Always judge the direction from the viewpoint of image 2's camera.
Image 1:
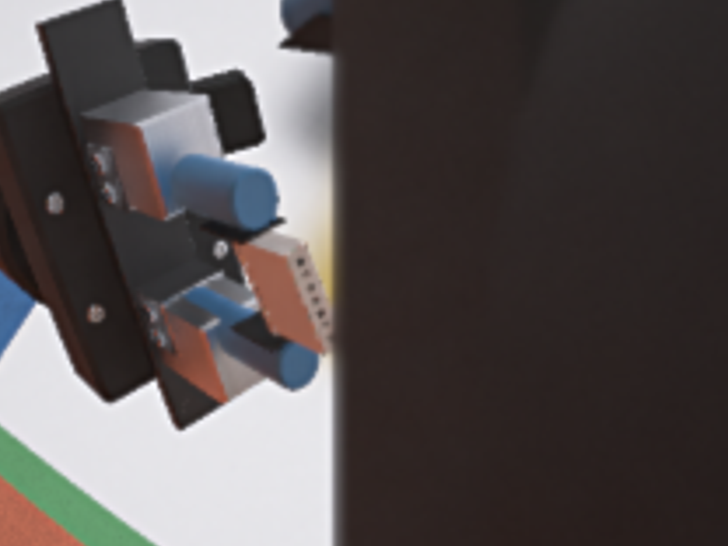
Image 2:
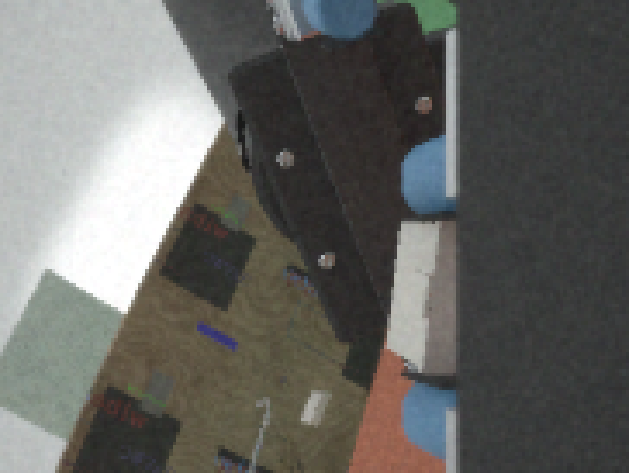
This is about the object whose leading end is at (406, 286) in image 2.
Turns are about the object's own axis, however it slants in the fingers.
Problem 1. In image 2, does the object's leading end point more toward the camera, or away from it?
away

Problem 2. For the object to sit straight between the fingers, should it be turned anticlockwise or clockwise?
anticlockwise

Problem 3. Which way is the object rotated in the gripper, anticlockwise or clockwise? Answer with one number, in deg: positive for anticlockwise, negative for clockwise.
-6
